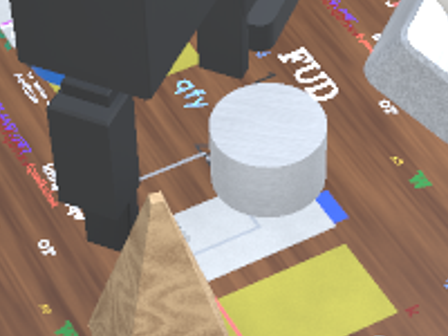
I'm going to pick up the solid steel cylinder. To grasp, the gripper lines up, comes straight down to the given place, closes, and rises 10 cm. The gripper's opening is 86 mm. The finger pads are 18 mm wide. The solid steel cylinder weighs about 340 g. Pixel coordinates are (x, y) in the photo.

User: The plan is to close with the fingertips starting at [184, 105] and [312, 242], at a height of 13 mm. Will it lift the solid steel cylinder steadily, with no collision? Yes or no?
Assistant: Yes
